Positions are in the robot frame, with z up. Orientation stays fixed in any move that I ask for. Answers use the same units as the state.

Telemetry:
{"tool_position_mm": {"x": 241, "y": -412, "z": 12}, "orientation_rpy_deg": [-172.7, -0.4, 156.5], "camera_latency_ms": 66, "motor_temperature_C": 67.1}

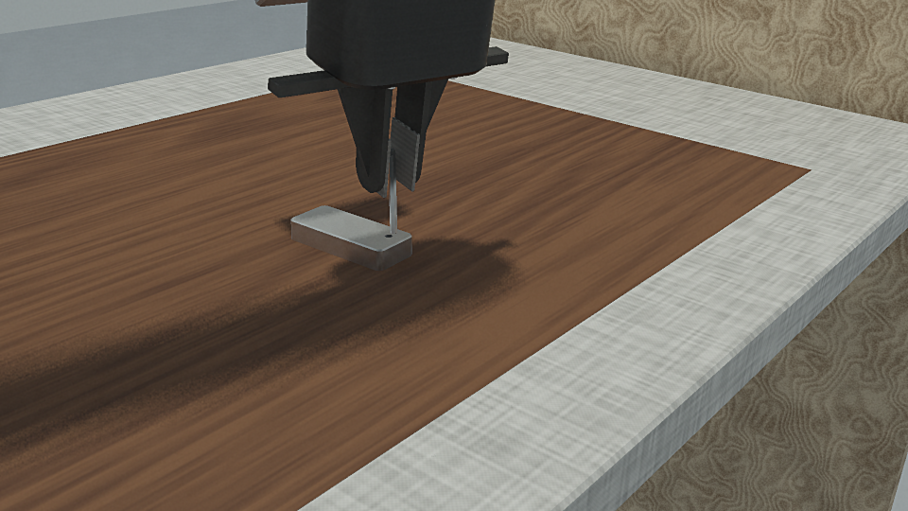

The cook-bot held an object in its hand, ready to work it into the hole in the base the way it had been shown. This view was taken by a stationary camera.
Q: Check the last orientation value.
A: [-172.7, -0.4, 156.5]
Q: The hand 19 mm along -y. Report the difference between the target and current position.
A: {"x": 0, "y": -19, "z": 0}
